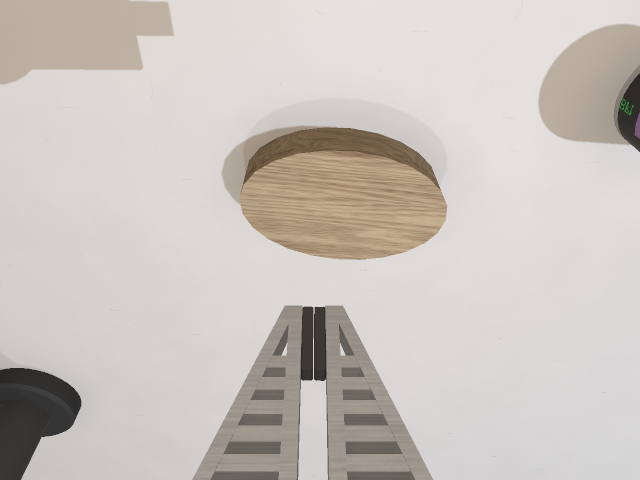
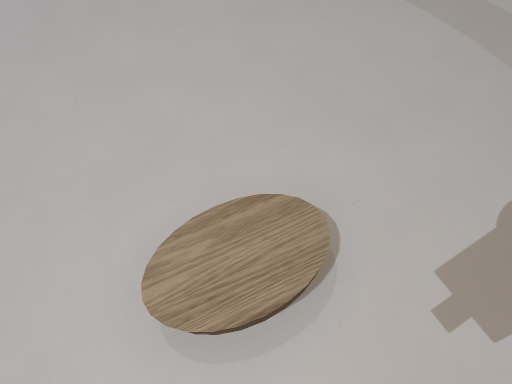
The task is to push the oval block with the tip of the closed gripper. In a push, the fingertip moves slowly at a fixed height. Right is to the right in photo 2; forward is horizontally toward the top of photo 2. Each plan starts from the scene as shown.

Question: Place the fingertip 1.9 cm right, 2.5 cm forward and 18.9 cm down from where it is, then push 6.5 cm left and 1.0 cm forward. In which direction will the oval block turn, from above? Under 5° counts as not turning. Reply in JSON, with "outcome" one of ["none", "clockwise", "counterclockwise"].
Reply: {"outcome": "clockwise"}

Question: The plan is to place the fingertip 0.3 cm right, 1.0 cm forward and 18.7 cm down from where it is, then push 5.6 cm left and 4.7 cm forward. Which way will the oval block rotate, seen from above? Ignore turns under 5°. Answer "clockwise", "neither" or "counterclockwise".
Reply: neither

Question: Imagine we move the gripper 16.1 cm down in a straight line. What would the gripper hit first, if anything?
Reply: Nothing

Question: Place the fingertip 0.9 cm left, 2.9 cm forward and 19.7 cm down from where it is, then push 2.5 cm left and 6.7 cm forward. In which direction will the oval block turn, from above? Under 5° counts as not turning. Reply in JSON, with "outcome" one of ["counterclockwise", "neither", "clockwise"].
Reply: {"outcome": "counterclockwise"}

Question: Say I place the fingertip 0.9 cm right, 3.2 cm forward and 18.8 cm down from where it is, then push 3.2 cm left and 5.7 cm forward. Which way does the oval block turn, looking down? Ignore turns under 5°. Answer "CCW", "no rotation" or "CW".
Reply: CCW

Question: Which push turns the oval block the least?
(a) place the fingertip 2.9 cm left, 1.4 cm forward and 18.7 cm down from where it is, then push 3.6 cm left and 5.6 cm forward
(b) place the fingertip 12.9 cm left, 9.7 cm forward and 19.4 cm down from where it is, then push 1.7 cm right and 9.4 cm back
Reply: (a)

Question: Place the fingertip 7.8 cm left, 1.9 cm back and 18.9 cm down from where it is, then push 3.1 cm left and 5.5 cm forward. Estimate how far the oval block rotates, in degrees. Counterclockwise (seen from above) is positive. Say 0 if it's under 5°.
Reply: -21

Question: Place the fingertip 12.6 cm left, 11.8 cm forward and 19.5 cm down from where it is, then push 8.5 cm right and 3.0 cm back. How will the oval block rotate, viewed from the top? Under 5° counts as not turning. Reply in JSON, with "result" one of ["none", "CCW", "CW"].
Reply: {"result": "CW"}

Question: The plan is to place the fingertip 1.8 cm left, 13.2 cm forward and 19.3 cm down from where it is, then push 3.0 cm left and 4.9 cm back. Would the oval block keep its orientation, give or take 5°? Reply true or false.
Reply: true
